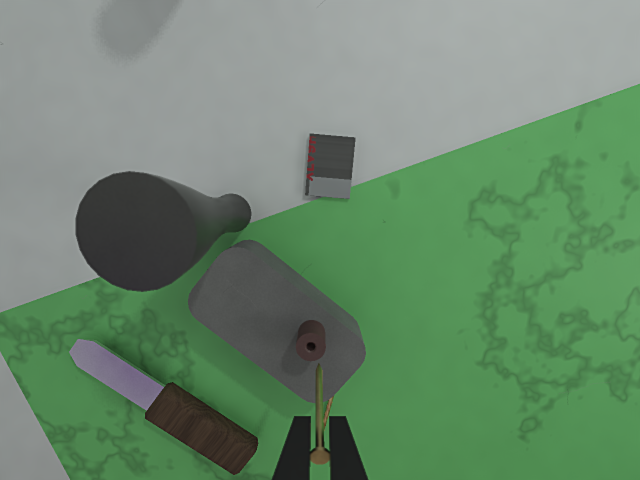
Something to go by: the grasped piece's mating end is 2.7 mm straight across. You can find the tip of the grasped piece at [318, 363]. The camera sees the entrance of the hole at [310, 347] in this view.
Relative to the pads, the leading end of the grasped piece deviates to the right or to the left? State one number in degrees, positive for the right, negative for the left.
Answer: -1
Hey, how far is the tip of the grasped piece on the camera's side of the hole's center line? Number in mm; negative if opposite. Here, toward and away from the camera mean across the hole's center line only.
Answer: -1.6
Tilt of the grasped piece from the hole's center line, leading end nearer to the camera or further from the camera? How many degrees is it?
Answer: Nearer, 10 deg
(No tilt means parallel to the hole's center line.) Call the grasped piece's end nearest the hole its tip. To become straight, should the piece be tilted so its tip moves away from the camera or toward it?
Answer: It should be tilted so its tip moves away from the camera.
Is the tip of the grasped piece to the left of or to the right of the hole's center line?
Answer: Right
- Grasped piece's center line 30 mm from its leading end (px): [319, 429]
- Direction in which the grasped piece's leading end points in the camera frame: [-0.01, -0.32, 0.95]
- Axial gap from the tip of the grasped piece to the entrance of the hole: 10.1 mm
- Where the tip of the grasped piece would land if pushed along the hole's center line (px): [318, 350]
